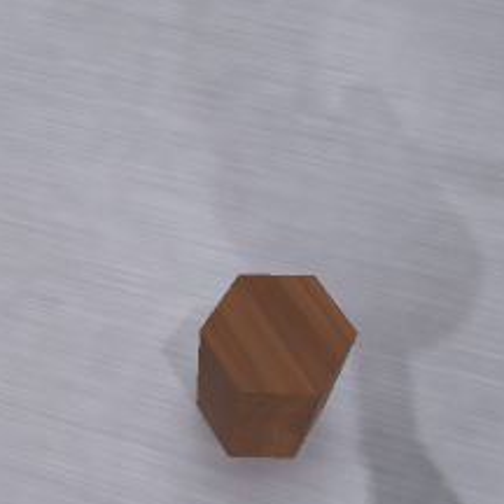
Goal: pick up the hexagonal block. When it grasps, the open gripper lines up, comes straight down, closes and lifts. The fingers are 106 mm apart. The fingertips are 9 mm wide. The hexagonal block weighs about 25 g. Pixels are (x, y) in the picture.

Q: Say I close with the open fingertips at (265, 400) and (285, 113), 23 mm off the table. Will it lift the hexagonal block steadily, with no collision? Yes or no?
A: No
